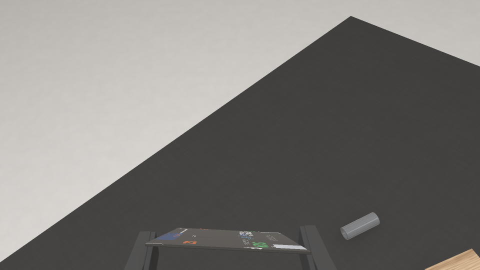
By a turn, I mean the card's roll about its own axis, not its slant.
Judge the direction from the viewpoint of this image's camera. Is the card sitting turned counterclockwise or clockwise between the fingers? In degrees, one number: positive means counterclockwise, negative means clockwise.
-5
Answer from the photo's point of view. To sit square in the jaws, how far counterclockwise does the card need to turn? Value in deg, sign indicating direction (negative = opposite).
5
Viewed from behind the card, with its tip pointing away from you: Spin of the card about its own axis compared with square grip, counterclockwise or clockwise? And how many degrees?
5° clockwise
